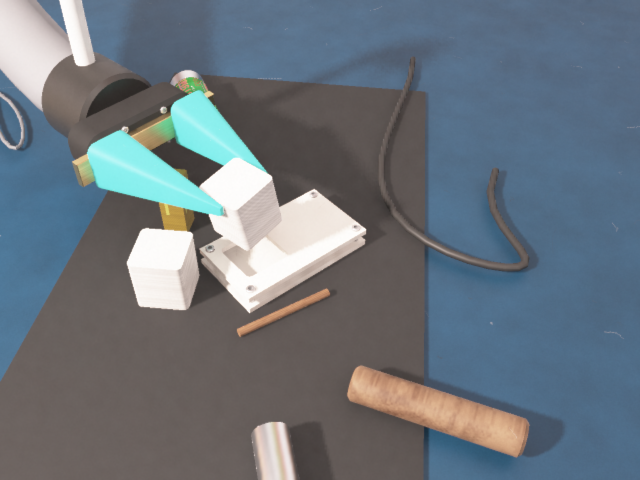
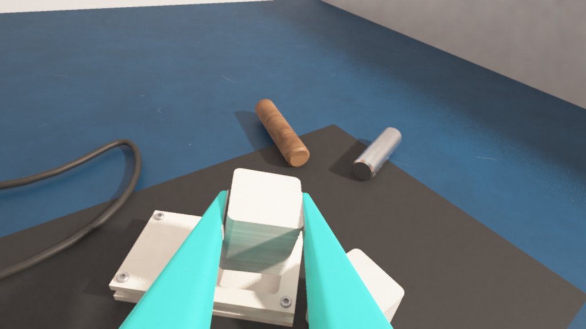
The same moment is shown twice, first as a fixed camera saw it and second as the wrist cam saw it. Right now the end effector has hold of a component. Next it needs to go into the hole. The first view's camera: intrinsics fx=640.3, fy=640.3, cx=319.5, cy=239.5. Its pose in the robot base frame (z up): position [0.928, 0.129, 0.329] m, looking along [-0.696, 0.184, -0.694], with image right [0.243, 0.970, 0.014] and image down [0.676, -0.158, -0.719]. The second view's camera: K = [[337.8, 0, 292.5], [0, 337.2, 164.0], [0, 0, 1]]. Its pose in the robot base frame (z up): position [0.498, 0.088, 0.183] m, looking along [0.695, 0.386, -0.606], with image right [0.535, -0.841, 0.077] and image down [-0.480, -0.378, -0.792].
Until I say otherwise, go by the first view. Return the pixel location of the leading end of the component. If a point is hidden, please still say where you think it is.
[248, 223]
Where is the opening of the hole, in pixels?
[254, 252]
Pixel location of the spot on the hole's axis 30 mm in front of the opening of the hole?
[252, 221]
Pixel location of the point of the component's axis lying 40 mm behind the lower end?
[235, 183]
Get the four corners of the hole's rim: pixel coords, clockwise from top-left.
[219, 249], [260, 228], [290, 254], [248, 278]
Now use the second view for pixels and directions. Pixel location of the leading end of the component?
[253, 245]
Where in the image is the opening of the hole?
[253, 264]
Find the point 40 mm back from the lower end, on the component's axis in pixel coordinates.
[267, 196]
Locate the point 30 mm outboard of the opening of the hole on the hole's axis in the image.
[254, 232]
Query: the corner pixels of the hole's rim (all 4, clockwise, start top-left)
[233, 238], [286, 246], [278, 294], [217, 285]
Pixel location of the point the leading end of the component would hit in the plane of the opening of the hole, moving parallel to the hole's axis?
[253, 270]
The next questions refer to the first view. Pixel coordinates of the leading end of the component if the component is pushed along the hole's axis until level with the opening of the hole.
[250, 249]
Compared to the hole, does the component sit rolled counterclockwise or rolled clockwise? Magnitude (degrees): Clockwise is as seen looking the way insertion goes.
counterclockwise, 9°
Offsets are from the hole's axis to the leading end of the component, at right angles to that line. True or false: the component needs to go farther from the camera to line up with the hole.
False
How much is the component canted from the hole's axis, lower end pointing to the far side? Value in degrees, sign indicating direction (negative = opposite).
5
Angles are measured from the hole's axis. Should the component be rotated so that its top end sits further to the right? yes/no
yes
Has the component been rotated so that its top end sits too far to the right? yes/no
no
